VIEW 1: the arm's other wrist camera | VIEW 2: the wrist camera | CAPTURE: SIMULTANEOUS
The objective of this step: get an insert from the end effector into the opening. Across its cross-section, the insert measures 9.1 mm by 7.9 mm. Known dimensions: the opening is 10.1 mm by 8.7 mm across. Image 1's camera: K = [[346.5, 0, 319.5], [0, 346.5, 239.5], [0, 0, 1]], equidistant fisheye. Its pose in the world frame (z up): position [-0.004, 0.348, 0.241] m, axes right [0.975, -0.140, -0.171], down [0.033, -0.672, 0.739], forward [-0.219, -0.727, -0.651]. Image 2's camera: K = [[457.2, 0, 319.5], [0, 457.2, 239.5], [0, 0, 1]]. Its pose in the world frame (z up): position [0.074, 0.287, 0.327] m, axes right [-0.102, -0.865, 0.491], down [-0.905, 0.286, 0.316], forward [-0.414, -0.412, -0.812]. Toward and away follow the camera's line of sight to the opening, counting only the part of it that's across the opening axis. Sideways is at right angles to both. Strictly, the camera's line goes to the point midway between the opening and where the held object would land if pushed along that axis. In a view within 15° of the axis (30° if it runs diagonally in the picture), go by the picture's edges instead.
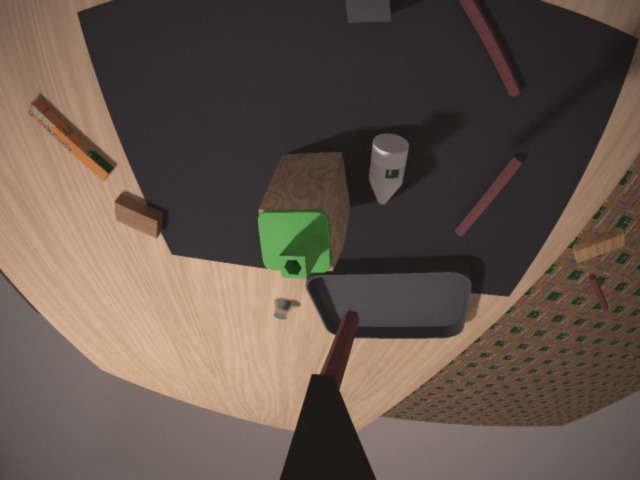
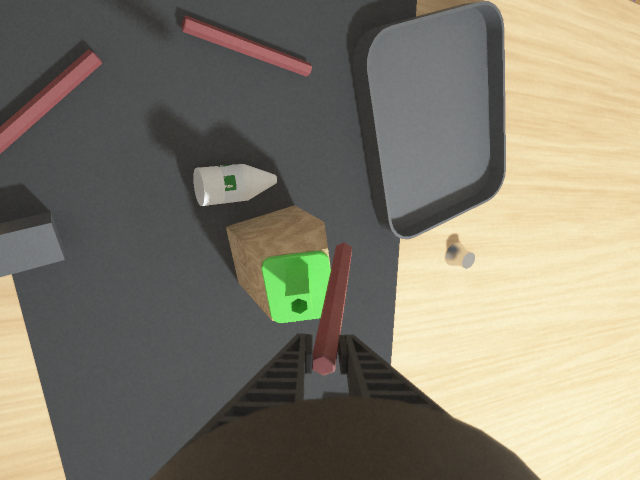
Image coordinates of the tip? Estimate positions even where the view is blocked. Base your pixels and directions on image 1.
(351, 316)
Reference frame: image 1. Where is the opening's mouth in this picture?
(292, 267)
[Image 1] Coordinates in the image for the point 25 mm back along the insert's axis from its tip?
(344, 337)
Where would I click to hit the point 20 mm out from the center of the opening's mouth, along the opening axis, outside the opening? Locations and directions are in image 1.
(280, 284)
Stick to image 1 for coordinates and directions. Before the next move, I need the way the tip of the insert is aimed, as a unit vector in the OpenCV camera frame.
[0.22, -0.19, 0.96]
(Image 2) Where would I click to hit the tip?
(343, 249)
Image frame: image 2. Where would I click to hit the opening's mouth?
(299, 306)
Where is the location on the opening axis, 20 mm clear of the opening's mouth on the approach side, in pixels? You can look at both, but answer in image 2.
(299, 328)
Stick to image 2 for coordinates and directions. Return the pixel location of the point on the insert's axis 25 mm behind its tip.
(339, 274)
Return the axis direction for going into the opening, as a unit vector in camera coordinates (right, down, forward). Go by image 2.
[-0.05, -0.42, 0.91]
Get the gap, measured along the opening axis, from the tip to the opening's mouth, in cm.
0.33
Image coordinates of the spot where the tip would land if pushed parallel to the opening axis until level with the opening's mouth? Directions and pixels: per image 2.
(343, 247)
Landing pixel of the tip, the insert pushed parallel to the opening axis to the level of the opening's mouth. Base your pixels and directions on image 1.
(352, 313)
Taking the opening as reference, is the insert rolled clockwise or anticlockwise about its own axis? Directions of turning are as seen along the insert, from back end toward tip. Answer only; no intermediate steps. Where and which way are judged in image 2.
clockwise
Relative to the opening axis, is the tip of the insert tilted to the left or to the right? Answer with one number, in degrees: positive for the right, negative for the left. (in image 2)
10
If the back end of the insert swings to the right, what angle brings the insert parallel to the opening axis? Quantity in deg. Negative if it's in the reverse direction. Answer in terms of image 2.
10
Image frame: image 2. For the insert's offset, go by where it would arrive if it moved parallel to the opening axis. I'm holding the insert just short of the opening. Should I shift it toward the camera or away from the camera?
I should shift it away from the camera.
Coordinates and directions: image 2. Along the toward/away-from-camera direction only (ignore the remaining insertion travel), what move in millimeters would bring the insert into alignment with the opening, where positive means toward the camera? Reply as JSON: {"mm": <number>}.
{"mm": -32.5}
